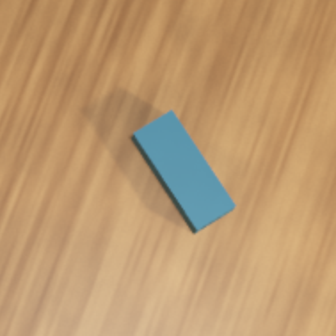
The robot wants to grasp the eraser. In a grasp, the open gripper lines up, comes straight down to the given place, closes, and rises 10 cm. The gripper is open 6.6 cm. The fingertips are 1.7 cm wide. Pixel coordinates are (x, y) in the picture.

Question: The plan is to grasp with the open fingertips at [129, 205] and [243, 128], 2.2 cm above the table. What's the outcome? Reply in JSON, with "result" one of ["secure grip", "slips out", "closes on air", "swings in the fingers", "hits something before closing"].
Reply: {"result": "closes on air"}
